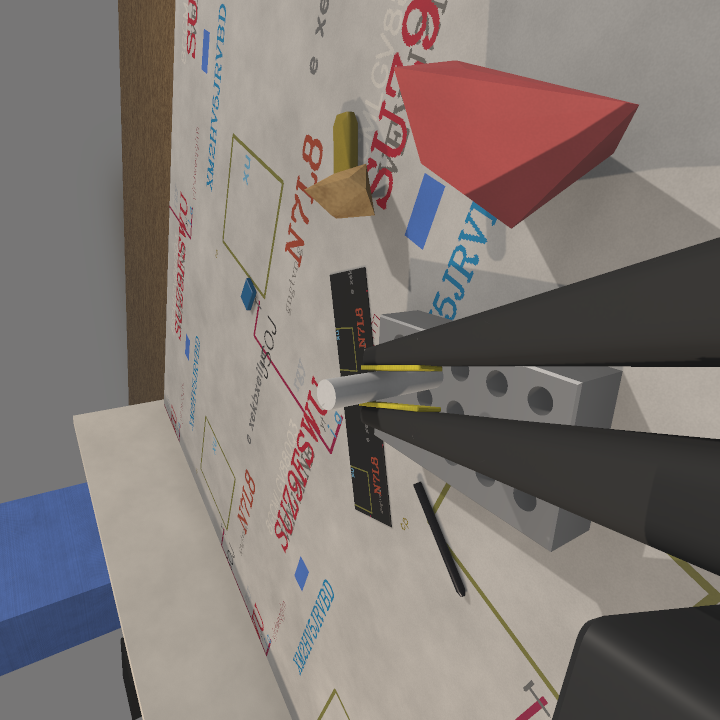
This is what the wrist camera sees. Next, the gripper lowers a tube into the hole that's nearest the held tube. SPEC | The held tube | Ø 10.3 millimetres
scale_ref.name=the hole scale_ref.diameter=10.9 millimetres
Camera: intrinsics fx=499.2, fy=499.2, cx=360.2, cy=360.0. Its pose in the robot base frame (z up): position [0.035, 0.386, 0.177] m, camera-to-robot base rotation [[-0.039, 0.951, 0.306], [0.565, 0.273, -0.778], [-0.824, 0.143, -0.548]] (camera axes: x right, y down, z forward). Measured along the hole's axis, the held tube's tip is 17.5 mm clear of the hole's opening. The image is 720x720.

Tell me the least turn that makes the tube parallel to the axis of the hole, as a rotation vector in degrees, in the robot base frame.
[6, 4, 0]
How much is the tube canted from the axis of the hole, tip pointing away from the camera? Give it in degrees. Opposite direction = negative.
8
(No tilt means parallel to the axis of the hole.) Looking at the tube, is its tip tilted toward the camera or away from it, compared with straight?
away
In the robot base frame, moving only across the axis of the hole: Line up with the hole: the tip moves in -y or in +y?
-y
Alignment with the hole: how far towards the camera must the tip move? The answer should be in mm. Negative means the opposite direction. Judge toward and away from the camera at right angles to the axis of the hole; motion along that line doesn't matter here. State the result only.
-3.2
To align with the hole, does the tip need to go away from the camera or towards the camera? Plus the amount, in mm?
3.2 mm away
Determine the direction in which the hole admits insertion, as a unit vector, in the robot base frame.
[0.00, 0.00, -1.00]
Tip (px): (434, 375)
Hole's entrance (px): (459, 368)
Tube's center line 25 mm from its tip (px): (390, 383)
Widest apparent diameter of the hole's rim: 25 px
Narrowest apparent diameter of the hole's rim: 18 px
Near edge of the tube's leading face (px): (443, 373)
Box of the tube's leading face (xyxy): [425, 363, 443, 386]
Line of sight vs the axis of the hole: 46°
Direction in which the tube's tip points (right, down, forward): [0.75, -0.10, 0.65]
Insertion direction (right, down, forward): [0.82, -0.14, 0.55]
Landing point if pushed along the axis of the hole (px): (465, 368)
